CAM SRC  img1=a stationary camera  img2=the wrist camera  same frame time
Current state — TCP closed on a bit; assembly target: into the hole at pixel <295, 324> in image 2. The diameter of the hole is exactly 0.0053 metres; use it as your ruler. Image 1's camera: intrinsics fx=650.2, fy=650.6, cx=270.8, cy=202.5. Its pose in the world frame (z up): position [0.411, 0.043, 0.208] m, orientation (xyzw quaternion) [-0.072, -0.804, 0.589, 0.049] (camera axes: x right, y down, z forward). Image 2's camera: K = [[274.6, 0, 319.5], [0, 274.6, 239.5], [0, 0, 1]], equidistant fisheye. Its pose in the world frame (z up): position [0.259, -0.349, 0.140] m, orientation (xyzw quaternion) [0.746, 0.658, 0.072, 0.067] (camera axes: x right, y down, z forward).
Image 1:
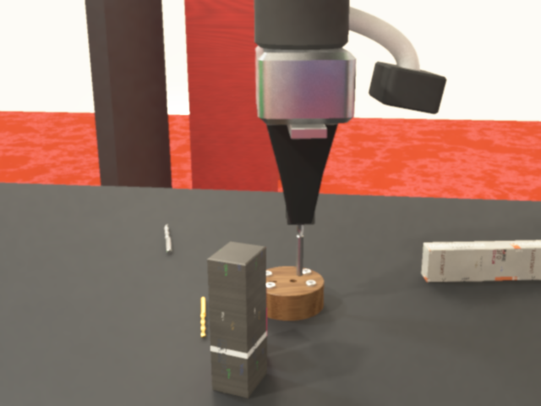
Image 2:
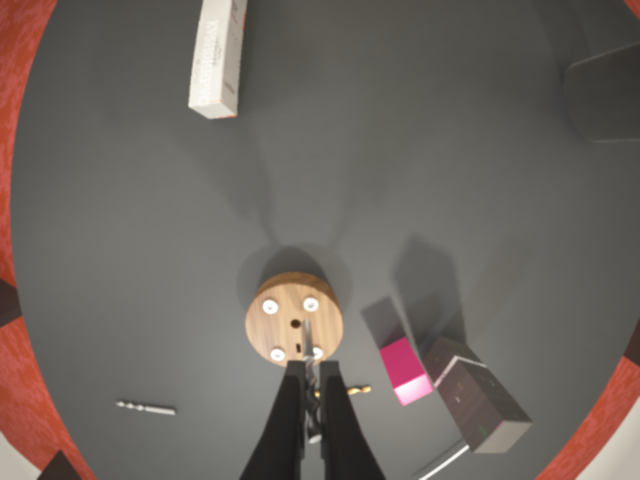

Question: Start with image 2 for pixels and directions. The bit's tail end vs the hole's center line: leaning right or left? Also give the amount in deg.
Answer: Right, 4 degrees

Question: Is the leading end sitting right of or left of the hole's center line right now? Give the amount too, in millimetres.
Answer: Right, 5.0 mm

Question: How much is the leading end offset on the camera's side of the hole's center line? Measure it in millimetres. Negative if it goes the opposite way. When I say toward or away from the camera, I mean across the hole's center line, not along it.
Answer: +4.4

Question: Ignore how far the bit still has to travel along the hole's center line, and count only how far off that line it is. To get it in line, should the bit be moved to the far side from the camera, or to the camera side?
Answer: To the far side from the camera, 4.4 mm.

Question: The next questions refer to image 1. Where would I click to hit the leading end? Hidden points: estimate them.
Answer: (299, 275)

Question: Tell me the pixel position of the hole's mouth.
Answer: (293, 280)

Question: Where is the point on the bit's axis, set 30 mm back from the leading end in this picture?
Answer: (300, 235)

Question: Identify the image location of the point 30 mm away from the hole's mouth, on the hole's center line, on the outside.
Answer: (293, 240)

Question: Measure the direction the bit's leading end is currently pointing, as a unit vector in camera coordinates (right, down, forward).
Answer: [0.01, 0.93, 0.36]

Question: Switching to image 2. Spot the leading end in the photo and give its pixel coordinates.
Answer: (306, 323)

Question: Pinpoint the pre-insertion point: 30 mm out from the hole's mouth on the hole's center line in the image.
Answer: (291, 359)

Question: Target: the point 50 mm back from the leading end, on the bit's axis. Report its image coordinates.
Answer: (312, 397)

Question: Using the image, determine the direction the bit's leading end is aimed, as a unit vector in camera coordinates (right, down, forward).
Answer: [-0.08, -0.20, 0.98]

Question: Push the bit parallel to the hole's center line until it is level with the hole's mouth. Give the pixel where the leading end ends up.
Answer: (306, 317)

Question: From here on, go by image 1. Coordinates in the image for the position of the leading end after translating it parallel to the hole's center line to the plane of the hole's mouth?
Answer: (299, 283)
